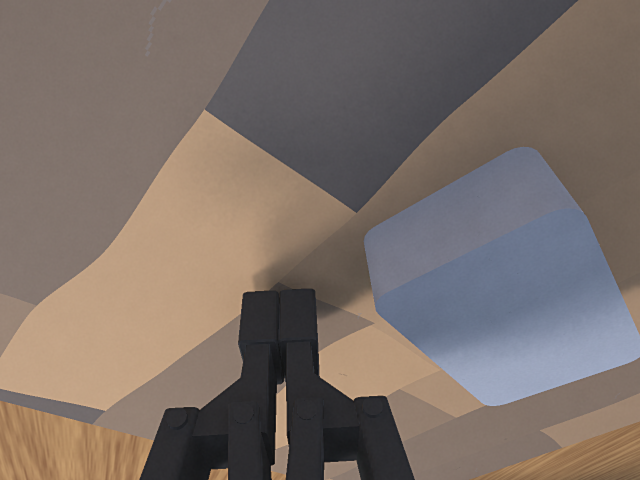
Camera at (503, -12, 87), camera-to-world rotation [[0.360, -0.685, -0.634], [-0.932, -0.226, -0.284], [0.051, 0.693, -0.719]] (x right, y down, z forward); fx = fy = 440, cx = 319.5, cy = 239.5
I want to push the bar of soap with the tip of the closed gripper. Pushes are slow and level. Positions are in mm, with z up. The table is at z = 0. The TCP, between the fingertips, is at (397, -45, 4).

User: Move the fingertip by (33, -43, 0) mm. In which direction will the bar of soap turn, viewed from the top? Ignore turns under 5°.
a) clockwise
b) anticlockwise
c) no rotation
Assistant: a

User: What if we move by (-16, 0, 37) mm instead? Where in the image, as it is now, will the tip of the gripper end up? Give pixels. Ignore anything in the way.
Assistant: (263, 459)

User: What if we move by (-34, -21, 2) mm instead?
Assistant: (307, 382)

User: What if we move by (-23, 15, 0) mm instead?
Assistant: (216, 345)
